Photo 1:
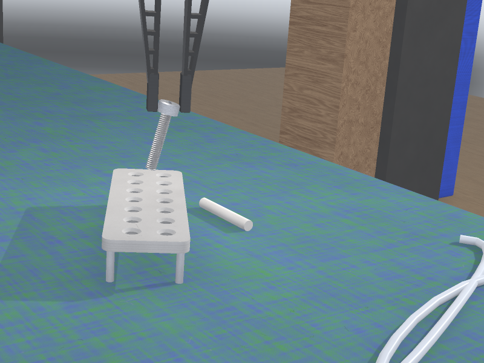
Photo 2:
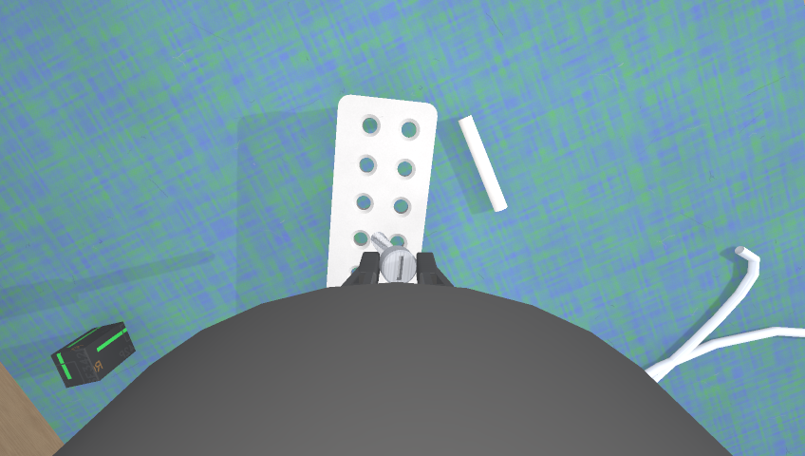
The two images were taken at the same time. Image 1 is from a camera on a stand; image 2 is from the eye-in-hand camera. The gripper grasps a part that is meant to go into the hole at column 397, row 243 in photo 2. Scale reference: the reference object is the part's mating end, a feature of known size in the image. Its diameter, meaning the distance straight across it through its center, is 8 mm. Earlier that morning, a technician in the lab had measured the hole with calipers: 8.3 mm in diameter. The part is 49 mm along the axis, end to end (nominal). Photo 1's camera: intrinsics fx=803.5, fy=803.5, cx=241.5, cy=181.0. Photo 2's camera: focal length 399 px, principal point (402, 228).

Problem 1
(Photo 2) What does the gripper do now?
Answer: Swing the part's rear end 14 degrees left, pivoting on its tip. Shift the part 10.0 mm right and 8.5 mm down in the image. Then push it straight in.
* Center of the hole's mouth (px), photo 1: (164, 200)
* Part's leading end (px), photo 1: (150, 168)
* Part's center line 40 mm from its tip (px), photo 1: (166, 114)
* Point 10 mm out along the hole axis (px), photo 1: (165, 186)
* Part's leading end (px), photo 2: (377, 238)
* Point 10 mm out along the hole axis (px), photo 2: (397, 248)
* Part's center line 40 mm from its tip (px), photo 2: (395, 261)
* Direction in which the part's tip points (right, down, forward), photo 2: [-0.24, -0.22, 0.94]
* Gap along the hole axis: 20.7 mm
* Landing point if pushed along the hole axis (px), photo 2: (379, 229)
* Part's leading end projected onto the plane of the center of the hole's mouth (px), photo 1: (149, 196)

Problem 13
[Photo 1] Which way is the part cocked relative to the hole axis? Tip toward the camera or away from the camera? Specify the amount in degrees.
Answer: Toward, 2 degrees
